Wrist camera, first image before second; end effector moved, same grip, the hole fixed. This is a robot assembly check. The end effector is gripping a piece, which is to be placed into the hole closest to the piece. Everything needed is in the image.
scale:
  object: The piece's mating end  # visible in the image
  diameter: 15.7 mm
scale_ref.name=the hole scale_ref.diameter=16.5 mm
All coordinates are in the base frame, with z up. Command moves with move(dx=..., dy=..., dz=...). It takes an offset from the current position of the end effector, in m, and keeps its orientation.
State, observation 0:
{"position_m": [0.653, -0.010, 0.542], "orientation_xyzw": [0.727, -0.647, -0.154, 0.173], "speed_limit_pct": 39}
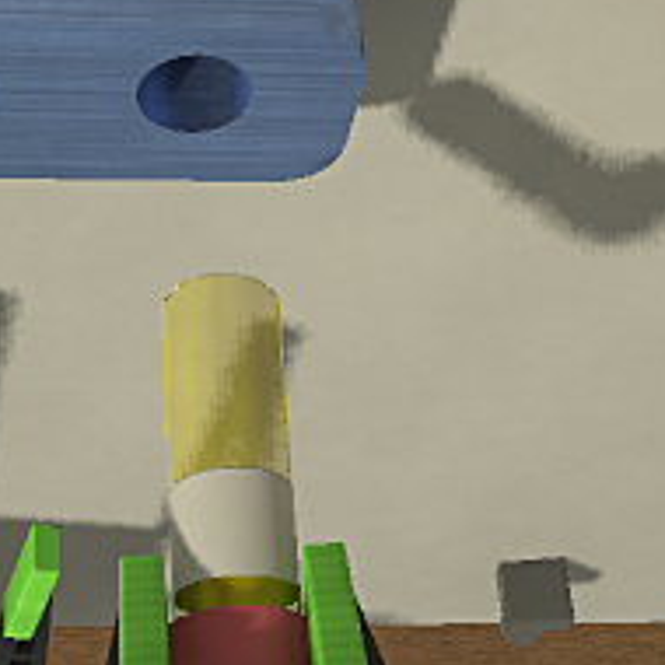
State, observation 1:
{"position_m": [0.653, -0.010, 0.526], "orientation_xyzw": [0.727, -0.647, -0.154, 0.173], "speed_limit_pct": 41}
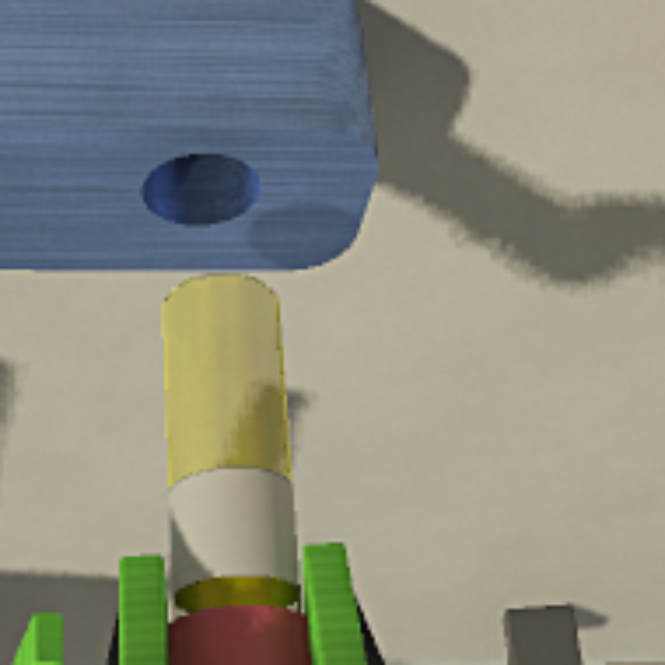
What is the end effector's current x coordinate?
0.653
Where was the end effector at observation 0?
[0.653, -0.010, 0.542]
